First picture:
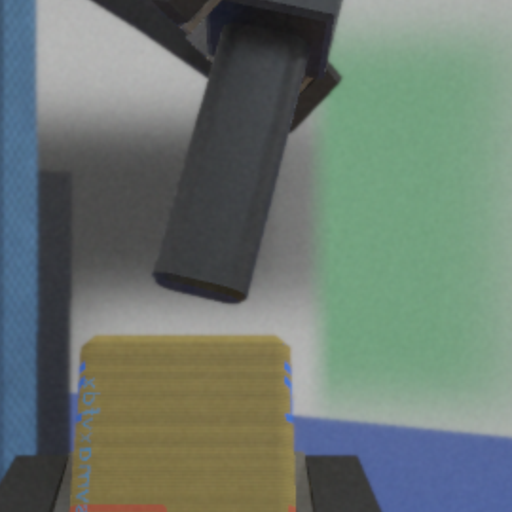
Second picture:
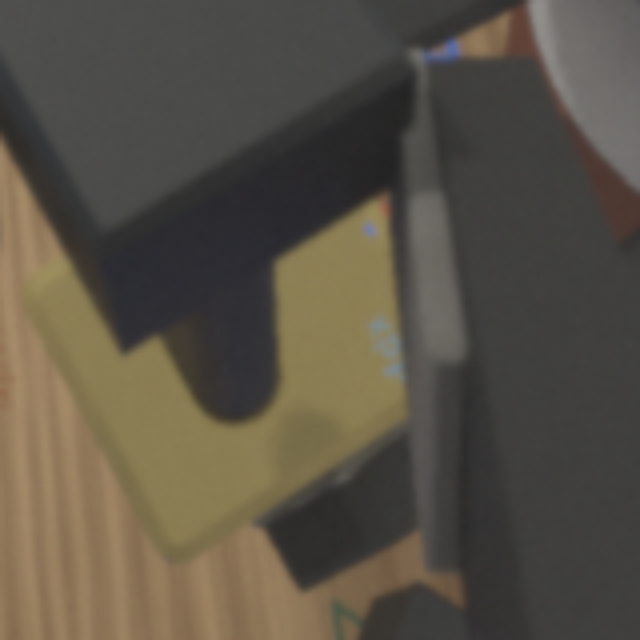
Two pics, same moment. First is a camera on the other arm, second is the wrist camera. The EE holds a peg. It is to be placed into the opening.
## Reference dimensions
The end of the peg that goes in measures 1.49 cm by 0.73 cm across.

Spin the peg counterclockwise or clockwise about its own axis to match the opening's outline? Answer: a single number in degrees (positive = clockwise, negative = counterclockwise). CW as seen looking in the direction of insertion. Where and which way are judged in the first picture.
0.0
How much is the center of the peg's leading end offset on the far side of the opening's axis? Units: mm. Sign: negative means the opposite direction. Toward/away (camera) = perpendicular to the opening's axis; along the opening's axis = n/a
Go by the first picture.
0.0
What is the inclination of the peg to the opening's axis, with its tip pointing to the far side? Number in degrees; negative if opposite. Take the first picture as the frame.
6.5
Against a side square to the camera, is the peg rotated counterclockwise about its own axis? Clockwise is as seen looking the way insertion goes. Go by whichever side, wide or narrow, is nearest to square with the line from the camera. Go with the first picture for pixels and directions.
no
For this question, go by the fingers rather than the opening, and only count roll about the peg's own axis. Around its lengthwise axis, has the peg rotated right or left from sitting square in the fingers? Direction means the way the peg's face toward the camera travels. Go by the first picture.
right
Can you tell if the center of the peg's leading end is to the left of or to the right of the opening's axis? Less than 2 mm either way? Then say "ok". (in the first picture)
ok
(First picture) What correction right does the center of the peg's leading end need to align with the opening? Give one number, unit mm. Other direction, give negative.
-0.2
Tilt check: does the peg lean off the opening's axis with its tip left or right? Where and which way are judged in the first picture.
left
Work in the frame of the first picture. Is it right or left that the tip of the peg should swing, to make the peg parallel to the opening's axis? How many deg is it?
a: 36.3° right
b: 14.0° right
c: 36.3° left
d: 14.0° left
b
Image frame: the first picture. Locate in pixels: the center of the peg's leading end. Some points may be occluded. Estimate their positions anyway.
x=197, y=292
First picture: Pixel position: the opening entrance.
x=195, y=373
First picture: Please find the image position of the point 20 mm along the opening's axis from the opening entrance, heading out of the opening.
x=196, y=246
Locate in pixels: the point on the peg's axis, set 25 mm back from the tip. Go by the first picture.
x=237, y=144
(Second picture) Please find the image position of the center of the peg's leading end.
x=211, y=331
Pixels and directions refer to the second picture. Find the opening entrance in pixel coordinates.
x=212, y=335
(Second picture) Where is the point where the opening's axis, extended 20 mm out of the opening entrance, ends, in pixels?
x=212, y=333
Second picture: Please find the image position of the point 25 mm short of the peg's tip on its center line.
x=197, y=231
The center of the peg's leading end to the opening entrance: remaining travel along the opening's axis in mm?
12.5 mm
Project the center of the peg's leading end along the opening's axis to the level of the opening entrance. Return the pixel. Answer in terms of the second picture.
x=211, y=333
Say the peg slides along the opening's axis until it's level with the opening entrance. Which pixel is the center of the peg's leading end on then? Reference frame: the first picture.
x=196, y=373
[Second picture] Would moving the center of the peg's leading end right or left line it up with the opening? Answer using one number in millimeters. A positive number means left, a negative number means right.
-0.1
